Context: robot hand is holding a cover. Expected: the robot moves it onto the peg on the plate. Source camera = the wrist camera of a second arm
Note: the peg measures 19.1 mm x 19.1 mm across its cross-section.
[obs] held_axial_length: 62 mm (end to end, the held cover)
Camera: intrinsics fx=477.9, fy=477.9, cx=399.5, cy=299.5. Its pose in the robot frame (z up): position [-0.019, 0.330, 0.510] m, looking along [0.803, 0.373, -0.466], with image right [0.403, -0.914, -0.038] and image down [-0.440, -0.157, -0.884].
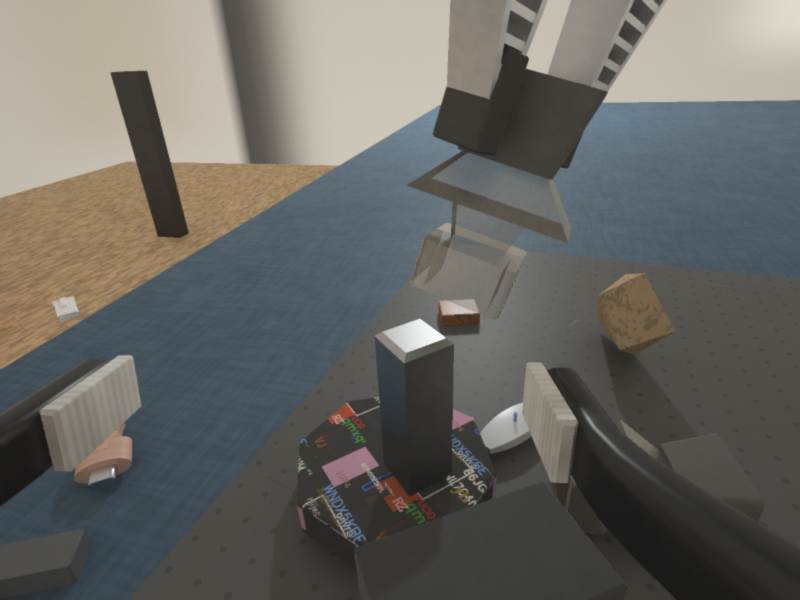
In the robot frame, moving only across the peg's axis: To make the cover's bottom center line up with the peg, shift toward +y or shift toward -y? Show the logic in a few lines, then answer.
Move to the right ≈ -15.6 mm, along [0.34, -0.94, 0.00]
Move further from the camera ≈ 1.2 mm, along [0.94, 0.34, 0.00]
y: -15.6 × -0.94 + 1.2 × 0.34 = 15.1 mm
So: +y
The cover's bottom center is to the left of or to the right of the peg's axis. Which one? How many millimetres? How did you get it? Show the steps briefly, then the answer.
Bottom at (462, 289), peg at (413, 334)
Gap along the axis ≈ 17.4 mm
Pushed straight on, it lands at (461, 336)
Its miss has a component of 47.7 px to the right
Scale that way ≈ 3.06 px/mm
Offset = 47.7 / 3.06 = 15.6 mm
So: Right, 15.6 mm
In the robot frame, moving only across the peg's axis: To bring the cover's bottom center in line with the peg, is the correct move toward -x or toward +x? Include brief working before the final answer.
Move to the right ≈ -15.6 mm, along [0.34, -0.94, 0.00]
Move further from the camera ≈ 1.2 mm, along [0.94, 0.34, 0.00]
x: -15.6 × 0.34 + 1.2 × 0.94 = -4.2 mm
So: -x
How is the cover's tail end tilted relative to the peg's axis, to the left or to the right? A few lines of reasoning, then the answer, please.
Bottom at (462, 289)
50 mm back along its center line: (522, 123)
If it were straight, that would be at (466, 116)
The difference has a component of 57.7 px to the right
At about 3.85 px/mm, that's 57.7 / 3.85 = 15.0 mm
Its tail end leans asin(15.0 / 50) = 17° that way, so its bottom points to the left
So: Right
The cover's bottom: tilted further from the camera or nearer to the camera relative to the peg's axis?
Nearer
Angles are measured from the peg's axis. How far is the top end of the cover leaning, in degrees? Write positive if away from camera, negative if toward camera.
+4°
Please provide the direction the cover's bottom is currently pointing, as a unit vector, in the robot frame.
[-0.17, 0.26, -0.95]
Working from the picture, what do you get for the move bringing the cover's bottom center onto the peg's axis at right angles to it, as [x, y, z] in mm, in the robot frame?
[-4.2, 15.1, 0.0]
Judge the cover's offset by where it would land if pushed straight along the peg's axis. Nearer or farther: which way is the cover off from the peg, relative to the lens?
Nearer
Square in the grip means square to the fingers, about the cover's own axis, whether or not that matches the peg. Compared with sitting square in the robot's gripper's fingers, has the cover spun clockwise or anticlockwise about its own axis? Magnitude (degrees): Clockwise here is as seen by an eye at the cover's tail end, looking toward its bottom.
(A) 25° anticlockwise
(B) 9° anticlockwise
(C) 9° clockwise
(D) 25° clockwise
A
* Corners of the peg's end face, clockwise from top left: (382, 331), (419, 318), (445, 337), (406, 352)
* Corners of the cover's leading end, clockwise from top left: (407, 285), (434, 262), (510, 292), (496, 321)
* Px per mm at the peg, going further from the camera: 1.6
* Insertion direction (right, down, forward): [0.04, 0.88, 0.47]
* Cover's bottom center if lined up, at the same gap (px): (411, 287)
